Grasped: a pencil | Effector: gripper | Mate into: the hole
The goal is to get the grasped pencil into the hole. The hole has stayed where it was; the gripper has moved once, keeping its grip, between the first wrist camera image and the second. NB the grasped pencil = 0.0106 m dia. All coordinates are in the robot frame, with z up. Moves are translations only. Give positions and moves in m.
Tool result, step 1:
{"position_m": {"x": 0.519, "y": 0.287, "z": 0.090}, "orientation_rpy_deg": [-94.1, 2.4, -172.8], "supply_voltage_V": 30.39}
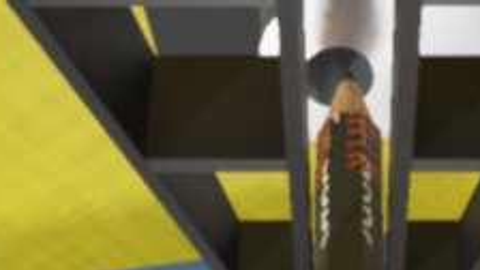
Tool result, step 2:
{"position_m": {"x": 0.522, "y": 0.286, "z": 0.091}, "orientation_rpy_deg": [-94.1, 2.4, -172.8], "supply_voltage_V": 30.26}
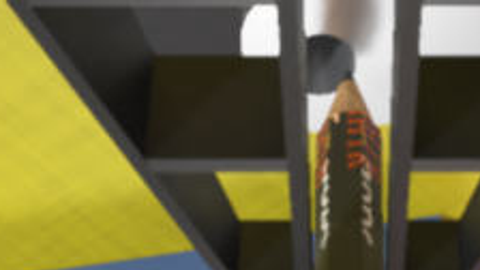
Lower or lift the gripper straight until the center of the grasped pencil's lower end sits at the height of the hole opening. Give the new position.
{"x": 0.522, "y": 0.286, "z": 0.089}
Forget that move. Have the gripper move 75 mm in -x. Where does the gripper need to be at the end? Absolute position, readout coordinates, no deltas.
{"x": 0.447, "y": 0.286, "z": 0.091}
